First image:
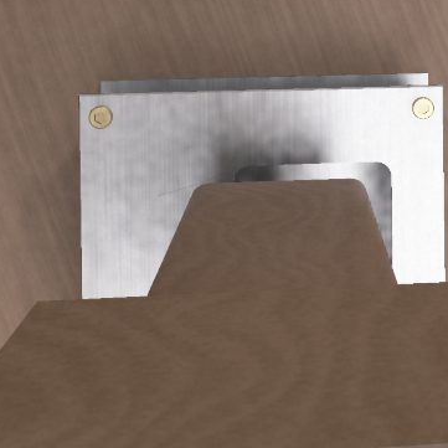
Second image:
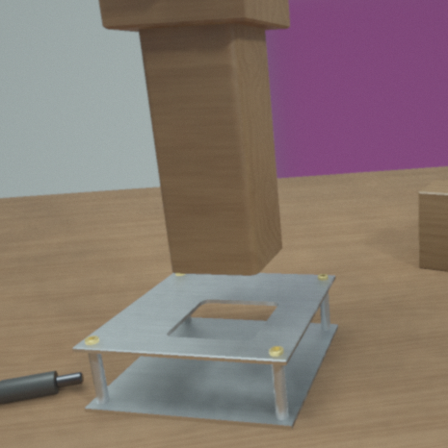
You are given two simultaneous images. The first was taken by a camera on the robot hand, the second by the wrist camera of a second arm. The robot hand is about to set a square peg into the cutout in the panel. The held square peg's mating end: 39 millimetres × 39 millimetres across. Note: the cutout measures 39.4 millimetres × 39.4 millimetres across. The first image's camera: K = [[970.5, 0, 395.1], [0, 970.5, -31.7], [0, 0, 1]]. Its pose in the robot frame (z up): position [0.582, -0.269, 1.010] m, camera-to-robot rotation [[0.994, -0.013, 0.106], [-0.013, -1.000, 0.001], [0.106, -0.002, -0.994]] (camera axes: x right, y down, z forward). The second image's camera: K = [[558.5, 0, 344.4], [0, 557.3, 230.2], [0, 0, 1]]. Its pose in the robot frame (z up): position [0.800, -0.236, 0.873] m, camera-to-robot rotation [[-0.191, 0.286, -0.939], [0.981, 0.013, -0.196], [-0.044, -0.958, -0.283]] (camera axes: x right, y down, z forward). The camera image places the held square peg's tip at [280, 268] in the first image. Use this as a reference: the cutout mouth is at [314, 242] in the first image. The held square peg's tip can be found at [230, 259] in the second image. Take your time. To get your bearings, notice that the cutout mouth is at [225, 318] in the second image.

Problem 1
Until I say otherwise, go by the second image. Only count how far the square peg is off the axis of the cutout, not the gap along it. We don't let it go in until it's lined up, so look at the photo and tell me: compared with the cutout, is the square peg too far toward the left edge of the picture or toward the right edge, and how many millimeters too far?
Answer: Toward the right edge, 4.9 mm
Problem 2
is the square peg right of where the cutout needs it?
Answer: yes
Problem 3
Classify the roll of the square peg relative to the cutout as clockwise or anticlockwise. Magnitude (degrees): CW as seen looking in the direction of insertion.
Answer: 0.0°
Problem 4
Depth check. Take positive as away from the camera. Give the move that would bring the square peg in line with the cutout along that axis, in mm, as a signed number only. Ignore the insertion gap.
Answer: -6.6
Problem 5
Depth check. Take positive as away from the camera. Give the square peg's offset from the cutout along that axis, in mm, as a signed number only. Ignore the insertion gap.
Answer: +6.6
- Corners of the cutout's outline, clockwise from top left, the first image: [233, 166], [391, 161], [393, 317], [235, 325]
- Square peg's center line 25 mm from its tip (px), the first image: [279, 306]
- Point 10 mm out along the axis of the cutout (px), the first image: [315, 254]
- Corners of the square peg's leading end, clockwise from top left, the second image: [168, 273], [207, 244], [284, 246], [256, 276]
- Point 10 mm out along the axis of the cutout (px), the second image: [223, 297]
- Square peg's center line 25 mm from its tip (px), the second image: [224, 205]
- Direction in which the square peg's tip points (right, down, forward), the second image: [0.04, 0.96, 0.28]
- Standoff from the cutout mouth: 25.4 mm
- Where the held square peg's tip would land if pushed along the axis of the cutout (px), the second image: [235, 310]
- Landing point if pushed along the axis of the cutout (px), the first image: [281, 237]
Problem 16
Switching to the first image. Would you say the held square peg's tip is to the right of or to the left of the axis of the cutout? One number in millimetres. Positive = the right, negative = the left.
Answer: -8.0
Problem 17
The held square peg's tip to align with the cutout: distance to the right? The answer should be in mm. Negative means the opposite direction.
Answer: 8.0
